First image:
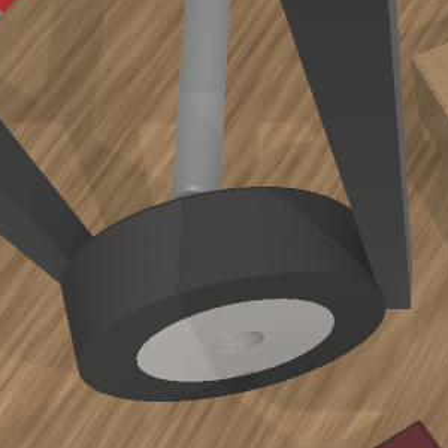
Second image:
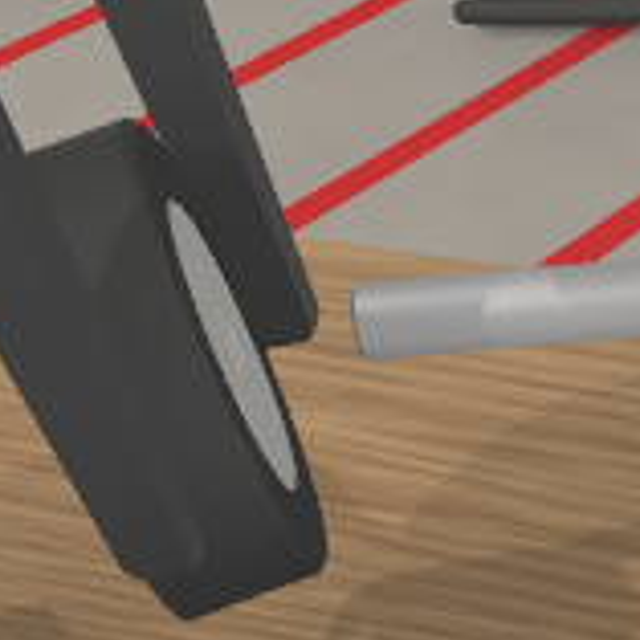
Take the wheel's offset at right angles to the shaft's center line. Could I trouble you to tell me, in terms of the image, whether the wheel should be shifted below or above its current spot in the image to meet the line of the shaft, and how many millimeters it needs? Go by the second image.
Above, 1 mm
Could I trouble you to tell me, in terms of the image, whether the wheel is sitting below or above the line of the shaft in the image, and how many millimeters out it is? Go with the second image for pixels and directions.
Below, 1 mm
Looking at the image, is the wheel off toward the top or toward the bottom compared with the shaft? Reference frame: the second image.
It's off toward the bottom of the image.
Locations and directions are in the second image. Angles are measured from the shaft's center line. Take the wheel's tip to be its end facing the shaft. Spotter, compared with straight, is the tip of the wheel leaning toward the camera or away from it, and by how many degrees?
Away from the camera, 7°
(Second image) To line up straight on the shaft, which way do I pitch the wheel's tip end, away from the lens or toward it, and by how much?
Toward the lens, 7°
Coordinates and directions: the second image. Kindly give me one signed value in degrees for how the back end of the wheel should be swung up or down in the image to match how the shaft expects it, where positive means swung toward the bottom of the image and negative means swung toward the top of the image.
-15°
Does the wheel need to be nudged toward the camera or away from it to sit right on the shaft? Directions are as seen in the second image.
Away from it
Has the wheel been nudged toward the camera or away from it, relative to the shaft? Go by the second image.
Toward it
